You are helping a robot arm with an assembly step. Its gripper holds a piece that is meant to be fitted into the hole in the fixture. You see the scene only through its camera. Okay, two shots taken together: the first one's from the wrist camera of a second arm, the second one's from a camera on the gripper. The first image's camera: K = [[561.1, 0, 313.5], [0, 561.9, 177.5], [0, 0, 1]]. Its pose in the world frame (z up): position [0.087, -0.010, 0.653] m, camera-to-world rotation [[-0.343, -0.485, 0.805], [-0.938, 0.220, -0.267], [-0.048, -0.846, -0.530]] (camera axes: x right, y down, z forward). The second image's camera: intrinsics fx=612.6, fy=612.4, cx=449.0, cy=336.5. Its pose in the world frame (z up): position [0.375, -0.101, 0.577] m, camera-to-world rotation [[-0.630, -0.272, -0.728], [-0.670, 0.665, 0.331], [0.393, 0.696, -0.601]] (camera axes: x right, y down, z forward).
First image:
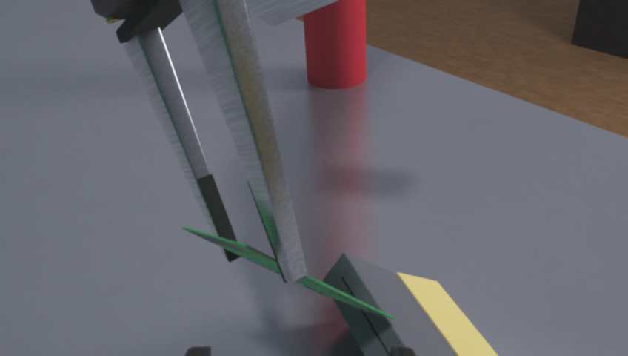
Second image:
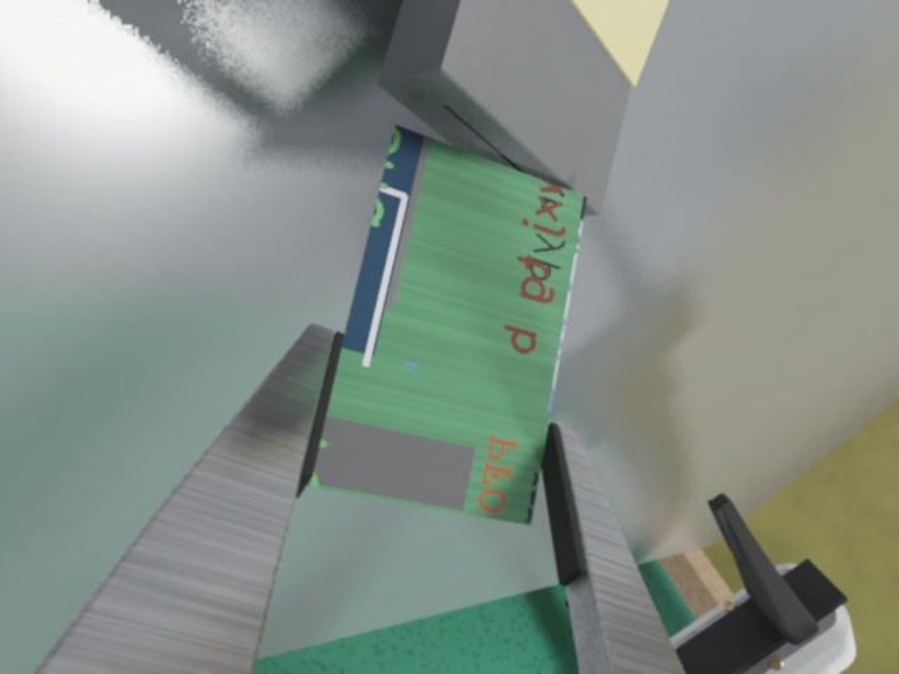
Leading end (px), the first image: (354, 305)
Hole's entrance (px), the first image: (363, 313)
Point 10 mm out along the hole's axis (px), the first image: (348, 308)
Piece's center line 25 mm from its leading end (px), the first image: (318, 287)
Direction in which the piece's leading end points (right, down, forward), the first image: [0.70, 0.44, 0.56]
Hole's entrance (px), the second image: (511, 162)
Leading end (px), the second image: (495, 163)
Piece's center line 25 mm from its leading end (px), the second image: (477, 255)
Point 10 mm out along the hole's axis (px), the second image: (501, 198)
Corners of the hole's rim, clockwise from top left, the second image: (445, 108), (449, 107), (562, 205), (559, 205)
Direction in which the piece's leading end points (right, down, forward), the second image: [0.20, -0.96, 0.19]
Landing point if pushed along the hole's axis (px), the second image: (498, 153)
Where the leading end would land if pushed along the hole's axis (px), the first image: (359, 306)

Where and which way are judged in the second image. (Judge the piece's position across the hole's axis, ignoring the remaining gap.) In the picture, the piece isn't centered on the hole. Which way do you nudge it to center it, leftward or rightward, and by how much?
Rightward, 3.7 mm

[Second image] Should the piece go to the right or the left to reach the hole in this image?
The right

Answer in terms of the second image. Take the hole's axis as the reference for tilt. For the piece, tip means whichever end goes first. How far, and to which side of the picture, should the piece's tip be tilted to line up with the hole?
3° to the right

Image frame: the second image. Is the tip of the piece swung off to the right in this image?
No.

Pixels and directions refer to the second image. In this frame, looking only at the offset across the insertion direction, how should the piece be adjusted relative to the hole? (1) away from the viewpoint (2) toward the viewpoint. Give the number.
1

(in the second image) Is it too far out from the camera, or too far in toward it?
Too far in toward the camera, 3.7 mm.

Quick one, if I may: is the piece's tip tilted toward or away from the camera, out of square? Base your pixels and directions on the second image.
Away

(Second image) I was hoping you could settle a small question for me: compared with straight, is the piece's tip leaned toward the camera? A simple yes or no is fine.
No

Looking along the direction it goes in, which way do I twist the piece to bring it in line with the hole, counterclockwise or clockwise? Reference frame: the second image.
Twist it 29° clockwise.

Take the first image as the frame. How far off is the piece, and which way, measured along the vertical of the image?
2.3 mm toward the top

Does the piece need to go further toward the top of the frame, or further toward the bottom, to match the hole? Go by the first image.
Further toward the bottom
